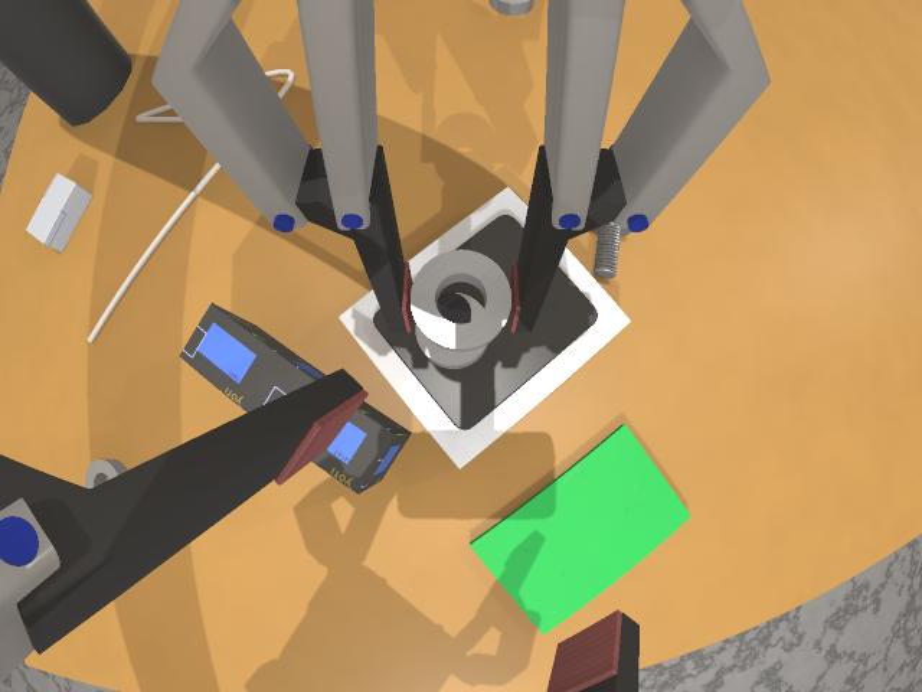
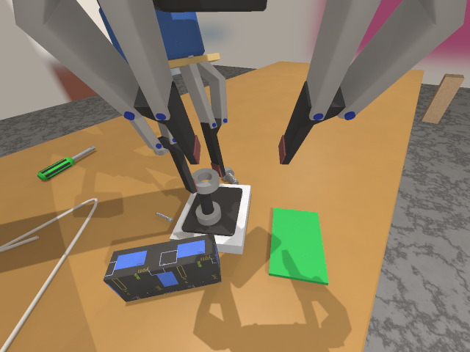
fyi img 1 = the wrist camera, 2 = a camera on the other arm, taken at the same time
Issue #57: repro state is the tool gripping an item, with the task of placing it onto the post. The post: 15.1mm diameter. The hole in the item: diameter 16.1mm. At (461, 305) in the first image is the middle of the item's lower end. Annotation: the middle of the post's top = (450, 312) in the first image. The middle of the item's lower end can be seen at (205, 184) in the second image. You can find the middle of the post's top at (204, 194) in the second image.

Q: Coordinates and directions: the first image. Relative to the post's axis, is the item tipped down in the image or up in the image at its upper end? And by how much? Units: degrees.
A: down, 4°
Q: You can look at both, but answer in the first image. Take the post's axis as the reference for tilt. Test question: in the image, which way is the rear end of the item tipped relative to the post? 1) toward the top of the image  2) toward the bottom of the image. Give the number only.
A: 2
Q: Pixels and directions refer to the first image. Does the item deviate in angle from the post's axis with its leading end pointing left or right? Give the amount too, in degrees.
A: left, 1°
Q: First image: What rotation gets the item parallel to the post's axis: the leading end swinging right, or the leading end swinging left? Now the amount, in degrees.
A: right, 1°
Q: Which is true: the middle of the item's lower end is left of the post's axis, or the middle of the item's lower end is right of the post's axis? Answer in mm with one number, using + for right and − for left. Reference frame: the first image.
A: 4.1
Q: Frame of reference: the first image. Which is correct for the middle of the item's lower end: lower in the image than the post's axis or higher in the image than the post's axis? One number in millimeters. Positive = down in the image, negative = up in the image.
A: 0.9
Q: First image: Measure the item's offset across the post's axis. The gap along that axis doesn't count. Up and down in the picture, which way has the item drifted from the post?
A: Down
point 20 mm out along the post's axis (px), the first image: (448, 297)
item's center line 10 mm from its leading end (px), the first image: (461, 299)
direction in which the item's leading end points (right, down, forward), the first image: [0.00, 0.10, 1.00]
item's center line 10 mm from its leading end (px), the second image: (205, 178)
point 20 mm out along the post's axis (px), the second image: (201, 181)
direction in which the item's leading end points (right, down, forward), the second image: [-0.01, 0.77, 0.64]
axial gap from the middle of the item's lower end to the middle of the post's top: 13.8 mm
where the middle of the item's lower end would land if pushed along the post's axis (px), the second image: (207, 192)
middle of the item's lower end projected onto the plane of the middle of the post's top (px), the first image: (461, 314)
